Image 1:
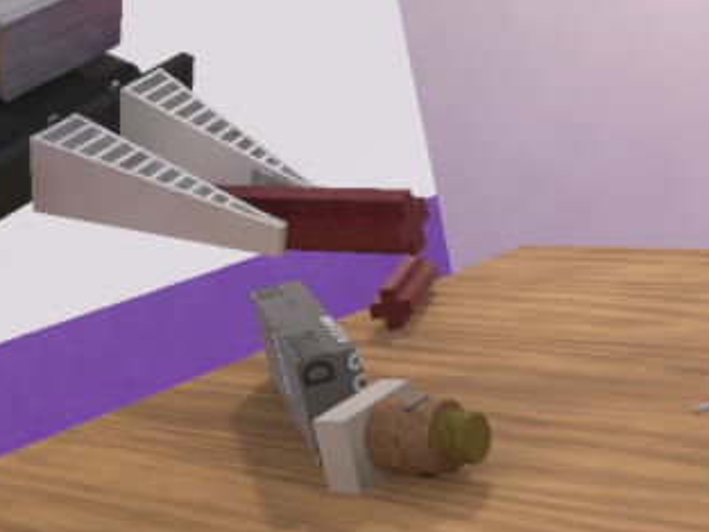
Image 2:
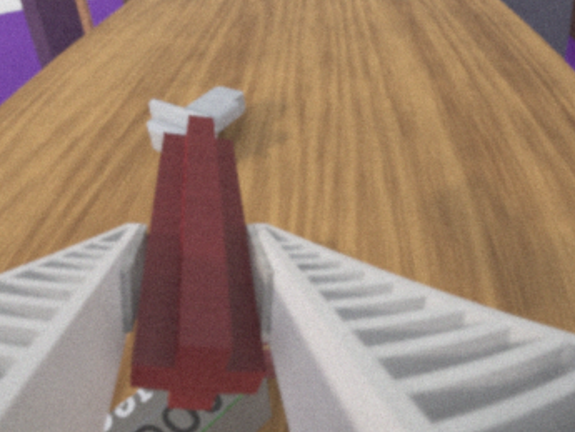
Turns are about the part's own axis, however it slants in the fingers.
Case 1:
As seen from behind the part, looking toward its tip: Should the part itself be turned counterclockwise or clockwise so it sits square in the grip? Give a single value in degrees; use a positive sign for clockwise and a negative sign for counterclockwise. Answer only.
-7

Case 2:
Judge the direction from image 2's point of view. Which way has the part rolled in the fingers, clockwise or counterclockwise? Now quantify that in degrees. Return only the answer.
Clockwise, 7°
